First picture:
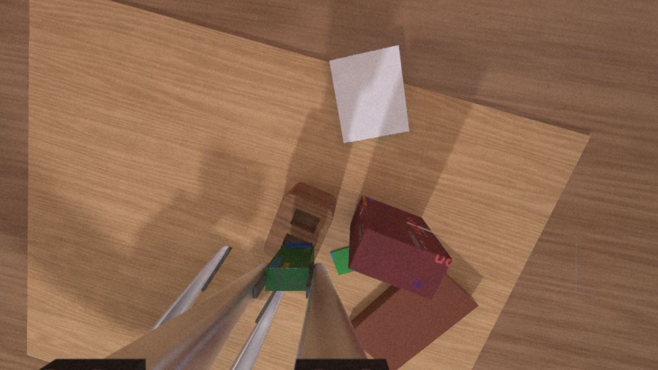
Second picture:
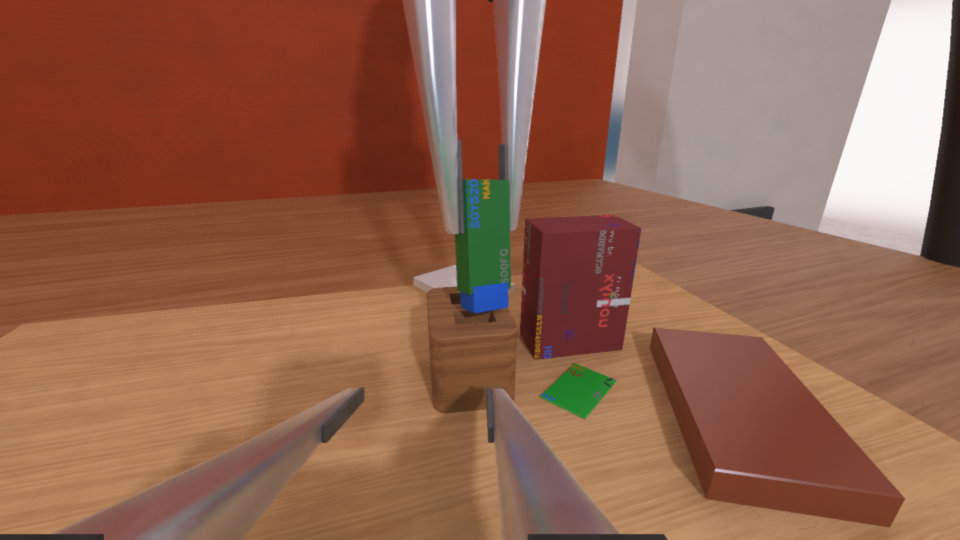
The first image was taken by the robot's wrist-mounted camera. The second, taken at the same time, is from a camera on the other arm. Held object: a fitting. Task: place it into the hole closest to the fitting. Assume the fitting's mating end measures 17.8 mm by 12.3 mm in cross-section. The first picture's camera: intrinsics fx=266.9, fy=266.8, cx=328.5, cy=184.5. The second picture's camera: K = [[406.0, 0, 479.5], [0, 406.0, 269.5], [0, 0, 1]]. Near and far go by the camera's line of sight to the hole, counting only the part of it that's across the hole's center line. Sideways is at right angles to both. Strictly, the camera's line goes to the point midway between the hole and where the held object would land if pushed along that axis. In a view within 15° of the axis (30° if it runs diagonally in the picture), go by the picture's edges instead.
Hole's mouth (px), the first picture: (295, 245)
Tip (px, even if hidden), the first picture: (299, 251)
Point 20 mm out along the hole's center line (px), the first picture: (288, 259)
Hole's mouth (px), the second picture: (474, 316)
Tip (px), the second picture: (484, 307)
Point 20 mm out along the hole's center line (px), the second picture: (474, 275)
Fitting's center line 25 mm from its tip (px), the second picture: (483, 251)
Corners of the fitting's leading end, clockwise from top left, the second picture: (461, 308), (493, 303), (507, 307), (475, 313)
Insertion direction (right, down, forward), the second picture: [-0.01, 0.93, 0.36]
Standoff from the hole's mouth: 4 mm
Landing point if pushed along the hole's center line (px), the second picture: (484, 316)
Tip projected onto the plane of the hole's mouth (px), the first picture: (300, 248)
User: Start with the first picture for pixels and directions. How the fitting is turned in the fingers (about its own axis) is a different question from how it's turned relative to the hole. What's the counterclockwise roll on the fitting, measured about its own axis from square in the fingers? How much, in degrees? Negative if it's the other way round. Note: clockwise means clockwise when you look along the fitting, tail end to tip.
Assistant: 0
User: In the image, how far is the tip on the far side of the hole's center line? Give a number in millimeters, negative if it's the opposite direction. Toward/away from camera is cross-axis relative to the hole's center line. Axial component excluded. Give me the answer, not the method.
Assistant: 0
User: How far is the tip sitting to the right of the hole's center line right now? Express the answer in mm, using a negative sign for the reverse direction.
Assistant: 5
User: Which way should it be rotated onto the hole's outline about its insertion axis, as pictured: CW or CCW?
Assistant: CW
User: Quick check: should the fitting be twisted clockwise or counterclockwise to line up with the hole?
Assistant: clockwise
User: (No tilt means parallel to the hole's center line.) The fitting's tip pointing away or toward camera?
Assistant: away
